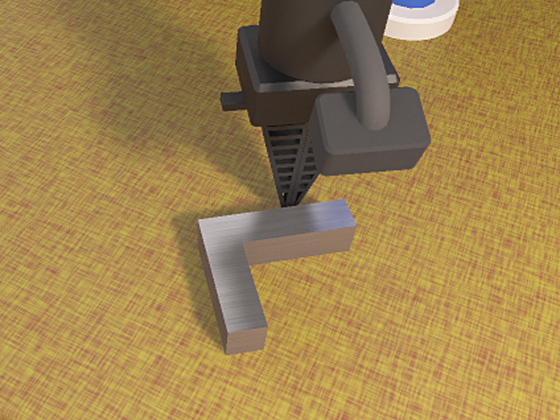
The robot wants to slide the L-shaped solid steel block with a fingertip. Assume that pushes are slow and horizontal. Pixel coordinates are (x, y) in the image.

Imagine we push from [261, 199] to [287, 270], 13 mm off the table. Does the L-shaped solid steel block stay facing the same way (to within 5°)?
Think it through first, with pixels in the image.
In the image, it goes mostly down.
The center of mass is at [259, 258].
The push's line passes right of the center of mass.
Pushing down, right of the center of mass, turns it clockwise.
Answer: No.
